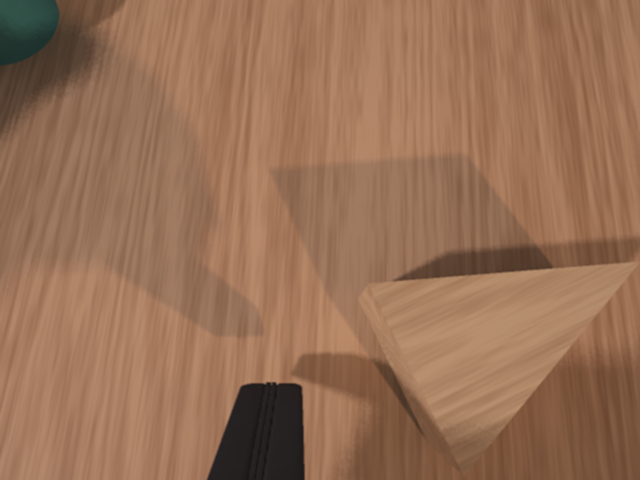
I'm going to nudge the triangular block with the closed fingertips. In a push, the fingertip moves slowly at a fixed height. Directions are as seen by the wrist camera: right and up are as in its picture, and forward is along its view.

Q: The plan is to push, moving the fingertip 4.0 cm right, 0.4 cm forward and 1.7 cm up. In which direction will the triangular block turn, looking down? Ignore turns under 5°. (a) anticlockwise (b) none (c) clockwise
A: c

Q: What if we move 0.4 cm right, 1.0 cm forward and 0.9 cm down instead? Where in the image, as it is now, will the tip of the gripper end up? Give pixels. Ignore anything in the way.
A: (289, 409)

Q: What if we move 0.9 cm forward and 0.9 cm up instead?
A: (275, 347)
